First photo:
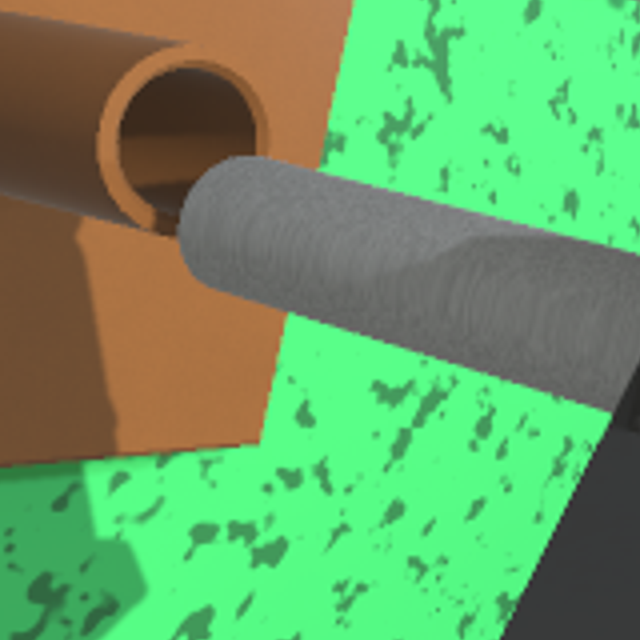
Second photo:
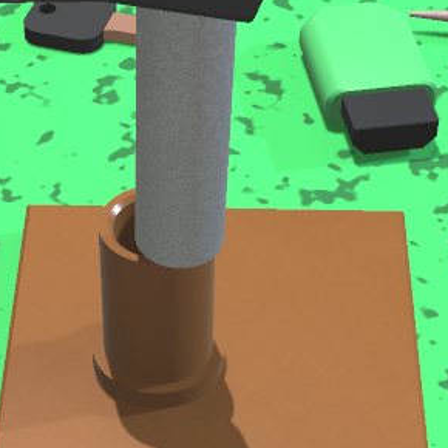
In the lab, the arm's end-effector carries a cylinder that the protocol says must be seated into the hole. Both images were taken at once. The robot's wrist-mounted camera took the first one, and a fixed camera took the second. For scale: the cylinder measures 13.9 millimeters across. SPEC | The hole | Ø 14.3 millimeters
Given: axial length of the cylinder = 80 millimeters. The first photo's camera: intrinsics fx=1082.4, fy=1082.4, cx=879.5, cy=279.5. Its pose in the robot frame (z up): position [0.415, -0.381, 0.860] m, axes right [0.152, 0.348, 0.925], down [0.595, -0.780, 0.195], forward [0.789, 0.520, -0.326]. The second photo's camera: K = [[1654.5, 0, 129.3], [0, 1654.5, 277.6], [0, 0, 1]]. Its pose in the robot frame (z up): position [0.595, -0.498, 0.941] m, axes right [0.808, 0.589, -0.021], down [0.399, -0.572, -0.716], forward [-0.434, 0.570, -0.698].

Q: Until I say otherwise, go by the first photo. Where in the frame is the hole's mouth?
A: (197, 143)
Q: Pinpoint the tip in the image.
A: (229, 219)
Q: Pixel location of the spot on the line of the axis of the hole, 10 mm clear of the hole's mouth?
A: (274, 160)
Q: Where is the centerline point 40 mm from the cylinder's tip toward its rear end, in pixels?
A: (565, 315)
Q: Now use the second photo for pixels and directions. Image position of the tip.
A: (179, 245)
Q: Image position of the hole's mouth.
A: (156, 223)
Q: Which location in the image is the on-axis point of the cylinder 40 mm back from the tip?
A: (185, 42)
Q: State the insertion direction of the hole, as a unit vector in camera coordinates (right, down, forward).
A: [0.02, 0.72, 0.70]
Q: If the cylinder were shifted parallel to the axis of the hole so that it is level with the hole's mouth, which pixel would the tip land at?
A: (179, 252)
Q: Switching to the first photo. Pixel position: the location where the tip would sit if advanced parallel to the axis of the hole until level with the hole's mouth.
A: (217, 217)
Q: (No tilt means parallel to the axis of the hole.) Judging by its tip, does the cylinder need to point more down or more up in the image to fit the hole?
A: down
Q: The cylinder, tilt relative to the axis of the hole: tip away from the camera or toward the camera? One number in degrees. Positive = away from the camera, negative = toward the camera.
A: -1
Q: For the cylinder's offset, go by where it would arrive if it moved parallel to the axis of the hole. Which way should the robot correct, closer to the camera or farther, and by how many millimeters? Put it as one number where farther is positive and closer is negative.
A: -4 mm
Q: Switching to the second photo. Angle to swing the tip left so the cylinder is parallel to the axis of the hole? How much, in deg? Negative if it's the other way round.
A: -1
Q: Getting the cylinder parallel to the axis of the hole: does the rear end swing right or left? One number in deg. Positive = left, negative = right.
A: 1
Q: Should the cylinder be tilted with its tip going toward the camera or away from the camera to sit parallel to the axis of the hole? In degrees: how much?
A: toward, 2°
